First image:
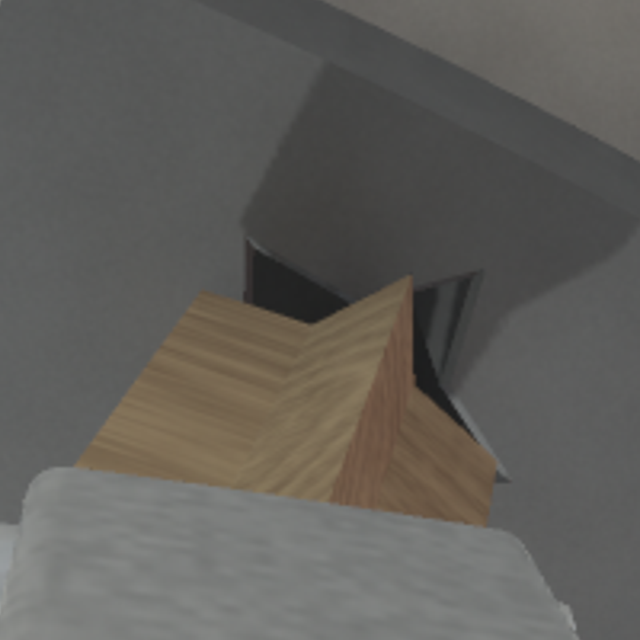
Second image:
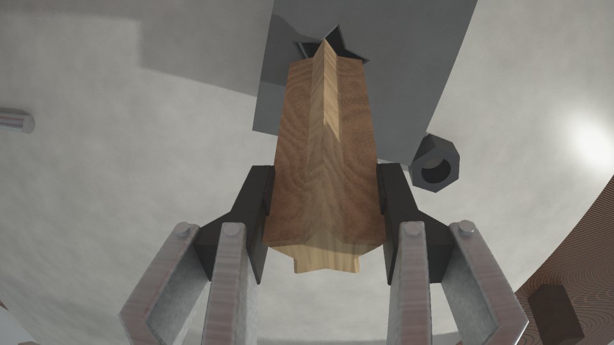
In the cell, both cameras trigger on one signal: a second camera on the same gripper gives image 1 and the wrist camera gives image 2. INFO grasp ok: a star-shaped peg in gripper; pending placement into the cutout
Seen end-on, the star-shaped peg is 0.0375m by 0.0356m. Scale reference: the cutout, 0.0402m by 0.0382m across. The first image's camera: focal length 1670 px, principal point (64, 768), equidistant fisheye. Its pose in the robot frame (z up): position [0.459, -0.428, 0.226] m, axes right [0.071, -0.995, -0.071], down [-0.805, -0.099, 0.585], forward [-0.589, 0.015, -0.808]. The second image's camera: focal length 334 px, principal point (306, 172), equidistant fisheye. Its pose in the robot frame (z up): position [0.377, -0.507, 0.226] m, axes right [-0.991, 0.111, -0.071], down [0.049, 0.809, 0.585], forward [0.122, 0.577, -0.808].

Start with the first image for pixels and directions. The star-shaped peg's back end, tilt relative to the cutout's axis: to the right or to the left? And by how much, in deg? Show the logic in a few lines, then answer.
Tip at (326, 413)
20 mm back along its center line: (296, 485)
If it were straight, that would be at (340, 492)
The difference has a component of 41.6 px to the left
At about 9.85 px/mm, that's 41.6 / 9.85 = 4.2 mm
Its back end leans asin(4.2 / 20) = 12° that way, so its tip points to the right
Answer: Left, 12°
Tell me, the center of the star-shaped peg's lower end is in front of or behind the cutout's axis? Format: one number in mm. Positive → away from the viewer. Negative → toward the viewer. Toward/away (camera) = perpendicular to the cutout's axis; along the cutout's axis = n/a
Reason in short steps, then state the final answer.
The first image: tip at (326, 413), cutout at (341, 403)
The second image: tip at (326, 69), cutout at (328, 62)
Let g be the gap along the axis, d the offset away from the first image's camera, and s the offset to the right in the first image
s ≈ -1.9 mm
In the first image it looks 0.8 mm out along the axis: 0.4 g + 0.92 d + 0.01 s = 0.8
In the second image it looks 4.0 mm out along the axis: 0.29 g - 0.41 d - 0.87 s = 4.0
Solving: g = 5.8 mm, d = -1.6 mm
Answer: -1.6
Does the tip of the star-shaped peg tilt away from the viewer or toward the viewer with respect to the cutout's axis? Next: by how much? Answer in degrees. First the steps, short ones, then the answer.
Tip at (326, 413)
20 mm back along its center line: (296, 485)
If it were straight, that would be at (340, 492)
The difference has a component of 12.0 px toward the viewer
At about 8.83 px/mm, that's 12.0 / 8.83 = 1.4 mm
Its back end leans asin(1.4 / 20) = 4° that way, so its tip points away from the viewer
Answer: Away, 4°
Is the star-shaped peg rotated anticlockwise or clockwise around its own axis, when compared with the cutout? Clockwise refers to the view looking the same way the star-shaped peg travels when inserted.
Anticlockwise
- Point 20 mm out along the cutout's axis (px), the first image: (355, 478)
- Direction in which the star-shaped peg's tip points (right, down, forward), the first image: [0.29, -0.55, 0.78]
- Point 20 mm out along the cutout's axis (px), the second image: (327, 73)
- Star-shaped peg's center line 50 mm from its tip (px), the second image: (326, 131)
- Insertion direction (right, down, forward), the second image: [0.07, -0.59, 0.81]
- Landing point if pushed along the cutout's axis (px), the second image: (326, 66)
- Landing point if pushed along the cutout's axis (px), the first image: (323, 392)
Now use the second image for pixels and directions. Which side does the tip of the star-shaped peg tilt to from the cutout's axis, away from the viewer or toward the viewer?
Toward
